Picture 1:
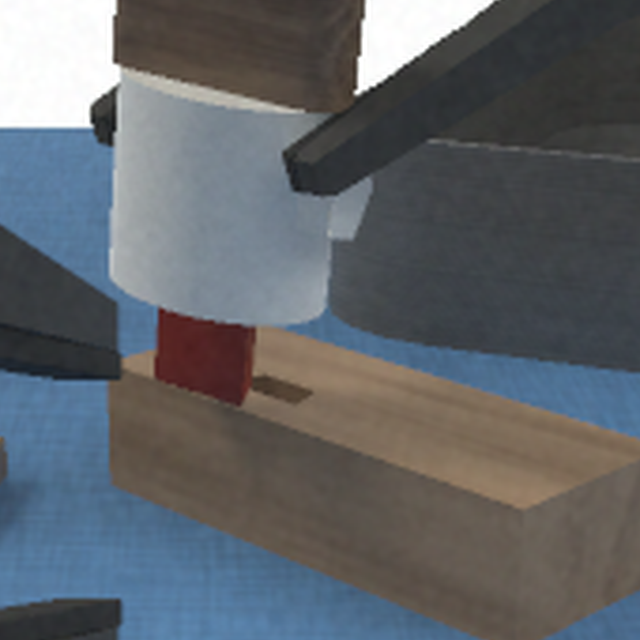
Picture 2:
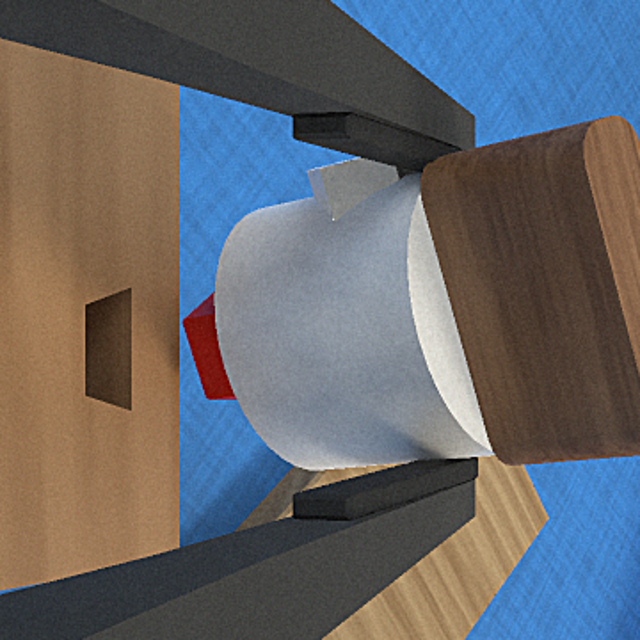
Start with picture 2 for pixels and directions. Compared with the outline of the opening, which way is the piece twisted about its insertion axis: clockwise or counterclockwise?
It's twisted counterclockwise.
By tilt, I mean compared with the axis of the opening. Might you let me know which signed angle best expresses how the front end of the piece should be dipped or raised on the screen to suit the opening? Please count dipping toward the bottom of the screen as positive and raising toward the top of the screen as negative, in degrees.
-6.8°
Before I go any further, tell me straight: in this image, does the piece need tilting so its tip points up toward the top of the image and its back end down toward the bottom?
Yes
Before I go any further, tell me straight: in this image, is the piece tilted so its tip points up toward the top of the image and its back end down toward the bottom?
No
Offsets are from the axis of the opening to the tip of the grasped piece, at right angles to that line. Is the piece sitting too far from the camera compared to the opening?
Yes
